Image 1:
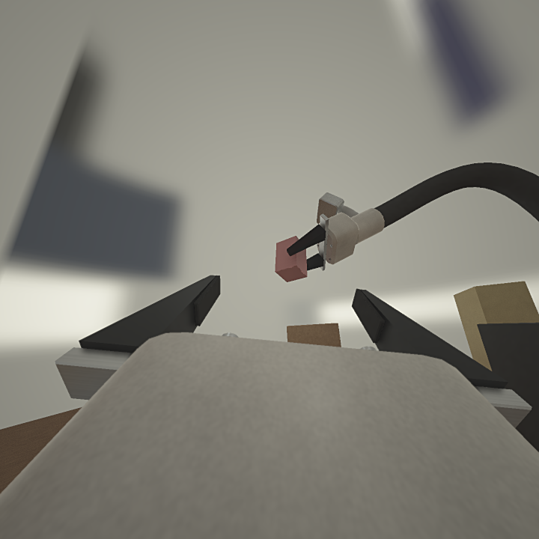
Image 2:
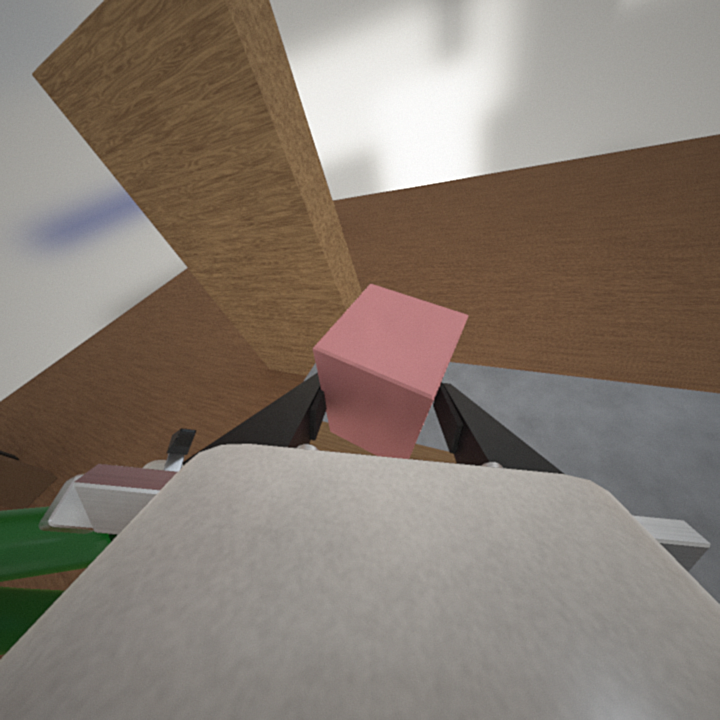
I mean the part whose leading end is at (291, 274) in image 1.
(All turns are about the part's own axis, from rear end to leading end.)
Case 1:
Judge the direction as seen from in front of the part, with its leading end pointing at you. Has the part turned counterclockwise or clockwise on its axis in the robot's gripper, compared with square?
Counterclockwise
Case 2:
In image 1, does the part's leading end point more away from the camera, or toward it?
Toward
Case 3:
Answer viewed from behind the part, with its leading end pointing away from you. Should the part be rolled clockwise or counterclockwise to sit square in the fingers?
Counterclockwise
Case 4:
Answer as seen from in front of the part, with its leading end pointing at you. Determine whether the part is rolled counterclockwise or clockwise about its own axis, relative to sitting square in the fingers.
Counterclockwise
